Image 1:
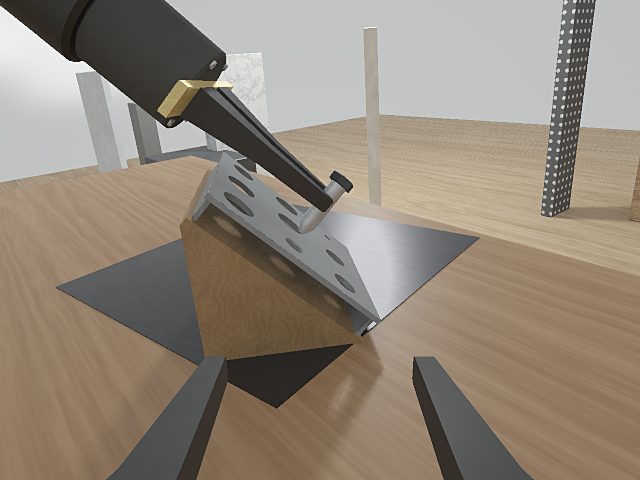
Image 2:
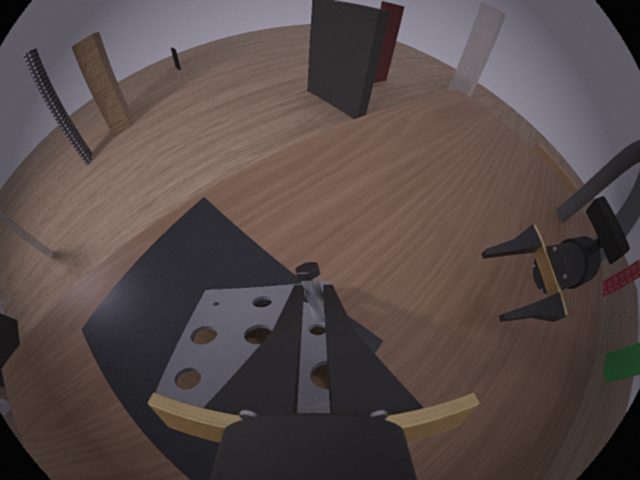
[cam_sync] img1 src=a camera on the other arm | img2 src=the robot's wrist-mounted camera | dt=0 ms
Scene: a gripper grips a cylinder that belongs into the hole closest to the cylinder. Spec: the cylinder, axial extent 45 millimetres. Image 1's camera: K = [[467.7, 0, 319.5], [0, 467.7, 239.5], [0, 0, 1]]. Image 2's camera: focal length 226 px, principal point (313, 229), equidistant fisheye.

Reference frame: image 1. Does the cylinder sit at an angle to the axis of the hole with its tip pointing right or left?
right
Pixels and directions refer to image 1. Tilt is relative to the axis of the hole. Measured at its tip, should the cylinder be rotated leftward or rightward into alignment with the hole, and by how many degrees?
Leftward, 2.2°
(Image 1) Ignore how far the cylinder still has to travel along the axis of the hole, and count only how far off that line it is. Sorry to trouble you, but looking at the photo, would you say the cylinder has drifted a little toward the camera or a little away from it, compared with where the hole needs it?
toward
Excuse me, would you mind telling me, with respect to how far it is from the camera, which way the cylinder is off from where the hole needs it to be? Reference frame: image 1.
Too near the camera
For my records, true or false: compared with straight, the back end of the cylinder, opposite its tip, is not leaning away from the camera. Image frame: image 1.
False
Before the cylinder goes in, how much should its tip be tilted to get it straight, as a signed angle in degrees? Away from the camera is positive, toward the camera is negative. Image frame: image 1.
+10.6°
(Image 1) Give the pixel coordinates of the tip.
(300, 232)
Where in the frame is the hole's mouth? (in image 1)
(294, 245)
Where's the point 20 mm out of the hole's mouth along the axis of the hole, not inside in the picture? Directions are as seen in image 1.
(314, 223)
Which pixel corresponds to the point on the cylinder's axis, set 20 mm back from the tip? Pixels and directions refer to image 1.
(320, 208)
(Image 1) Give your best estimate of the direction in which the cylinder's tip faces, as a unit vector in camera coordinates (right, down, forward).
[-0.63, 0.78, 0.01]
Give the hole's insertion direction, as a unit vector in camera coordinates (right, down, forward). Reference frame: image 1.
[-0.65, 0.74, 0.20]
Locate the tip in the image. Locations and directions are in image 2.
(322, 320)
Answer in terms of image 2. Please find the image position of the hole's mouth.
(318, 328)
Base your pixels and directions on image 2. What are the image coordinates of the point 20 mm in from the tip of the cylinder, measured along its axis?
(315, 298)
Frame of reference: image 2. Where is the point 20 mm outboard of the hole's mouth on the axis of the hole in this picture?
(317, 307)
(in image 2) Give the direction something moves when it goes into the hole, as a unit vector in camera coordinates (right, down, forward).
[0.05, 0.96, 0.28]
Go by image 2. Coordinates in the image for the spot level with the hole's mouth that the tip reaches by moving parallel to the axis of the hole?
(322, 330)
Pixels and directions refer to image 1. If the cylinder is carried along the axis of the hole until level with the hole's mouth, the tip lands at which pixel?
(290, 244)
